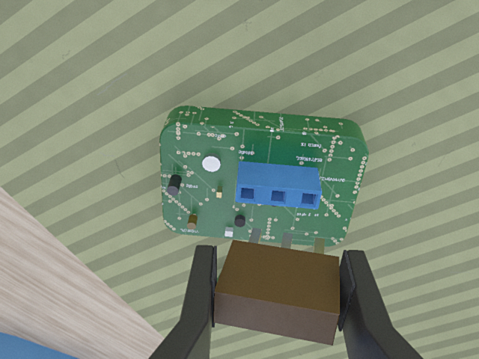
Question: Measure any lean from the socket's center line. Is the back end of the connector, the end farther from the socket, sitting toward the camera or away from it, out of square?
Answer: Toward the camera

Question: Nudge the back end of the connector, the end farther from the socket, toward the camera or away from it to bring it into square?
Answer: Away from it

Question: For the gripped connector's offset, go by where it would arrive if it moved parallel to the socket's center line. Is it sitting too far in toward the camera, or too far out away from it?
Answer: Too far out away from it

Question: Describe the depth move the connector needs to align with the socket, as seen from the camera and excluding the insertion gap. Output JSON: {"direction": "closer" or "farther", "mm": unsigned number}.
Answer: {"direction": "closer", "mm": 10.7}

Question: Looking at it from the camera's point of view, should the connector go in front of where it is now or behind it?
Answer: front

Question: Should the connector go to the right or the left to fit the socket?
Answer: It should go to the left.

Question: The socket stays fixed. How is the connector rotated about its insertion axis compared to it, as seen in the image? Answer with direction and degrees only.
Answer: counterclockwise 2 degrees

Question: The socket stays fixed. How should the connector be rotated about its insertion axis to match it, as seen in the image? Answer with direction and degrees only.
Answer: clockwise 2 degrees

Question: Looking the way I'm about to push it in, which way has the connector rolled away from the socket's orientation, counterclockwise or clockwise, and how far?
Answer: Counterclockwise, 2°.

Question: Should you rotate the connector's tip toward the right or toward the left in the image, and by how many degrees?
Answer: Toward the left, 8°

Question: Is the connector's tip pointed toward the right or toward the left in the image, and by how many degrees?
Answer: Toward the right, 8°
